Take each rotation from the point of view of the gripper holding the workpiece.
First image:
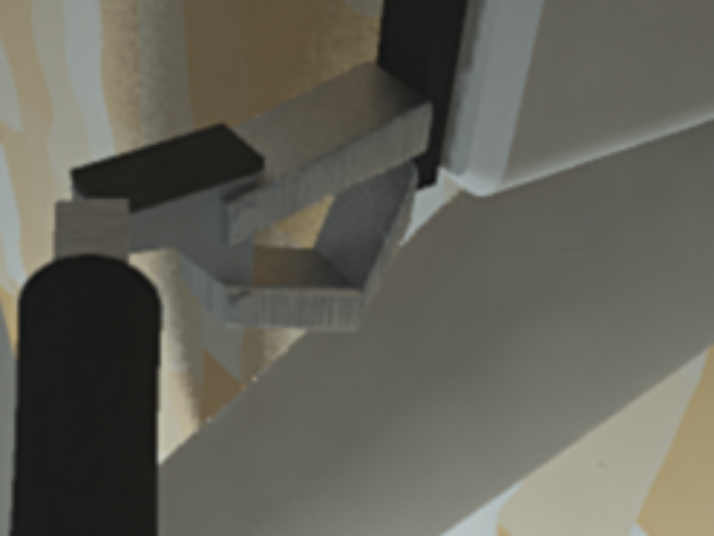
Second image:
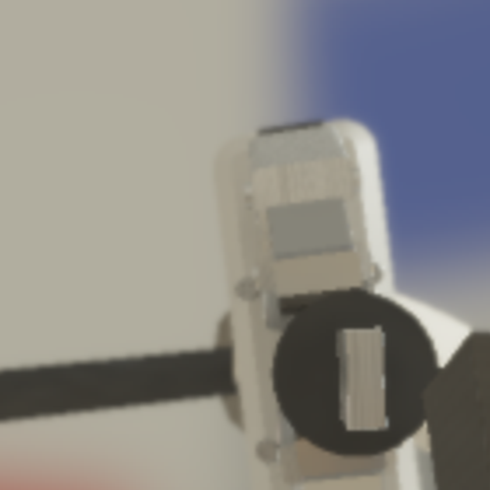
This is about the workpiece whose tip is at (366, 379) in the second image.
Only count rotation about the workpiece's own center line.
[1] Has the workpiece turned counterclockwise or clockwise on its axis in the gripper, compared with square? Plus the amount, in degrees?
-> counterclockwise, 4.8°
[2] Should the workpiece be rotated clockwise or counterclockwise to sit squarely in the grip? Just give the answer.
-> clockwise
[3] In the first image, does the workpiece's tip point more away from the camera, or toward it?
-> away
